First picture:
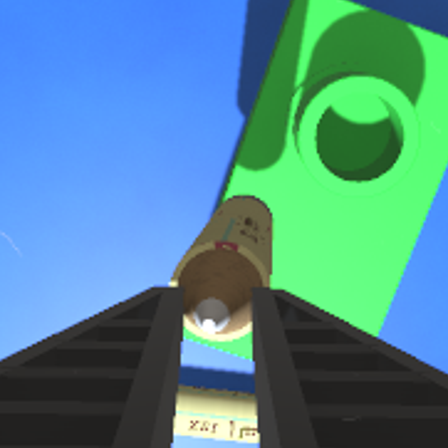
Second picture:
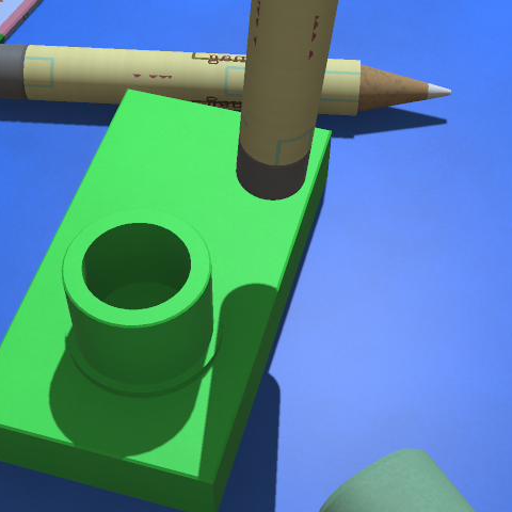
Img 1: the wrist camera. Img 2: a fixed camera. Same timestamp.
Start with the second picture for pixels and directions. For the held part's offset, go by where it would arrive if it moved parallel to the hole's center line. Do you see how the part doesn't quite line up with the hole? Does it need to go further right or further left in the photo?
It needs to go further left.
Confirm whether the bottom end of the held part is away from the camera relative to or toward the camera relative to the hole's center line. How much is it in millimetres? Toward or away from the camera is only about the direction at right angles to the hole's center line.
away, 22 mm
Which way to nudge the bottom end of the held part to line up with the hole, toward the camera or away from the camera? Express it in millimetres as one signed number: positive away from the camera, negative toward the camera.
-22
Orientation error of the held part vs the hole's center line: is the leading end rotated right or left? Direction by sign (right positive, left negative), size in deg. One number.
-3.2
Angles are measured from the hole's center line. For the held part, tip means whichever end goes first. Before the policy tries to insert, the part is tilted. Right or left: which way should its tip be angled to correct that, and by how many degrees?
Right, 3.2 degrees
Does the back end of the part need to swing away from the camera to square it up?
Yes
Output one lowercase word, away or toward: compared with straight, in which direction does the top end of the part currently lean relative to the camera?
toward
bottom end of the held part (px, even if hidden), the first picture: (243, 223)
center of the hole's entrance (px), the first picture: (359, 138)
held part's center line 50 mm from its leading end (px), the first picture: (235, 246)
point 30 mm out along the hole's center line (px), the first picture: (377, 152)
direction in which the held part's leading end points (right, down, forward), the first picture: [0.03, -0.17, 0.99]
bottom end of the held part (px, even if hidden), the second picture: (270, 174)
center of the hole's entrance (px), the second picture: (136, 264)
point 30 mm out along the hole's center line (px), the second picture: (123, 166)
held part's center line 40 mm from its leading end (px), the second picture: (288, 45)
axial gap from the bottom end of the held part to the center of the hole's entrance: 2 mm
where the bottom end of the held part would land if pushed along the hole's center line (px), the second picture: (270, 181)
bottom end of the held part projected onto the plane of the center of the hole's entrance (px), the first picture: (243, 221)
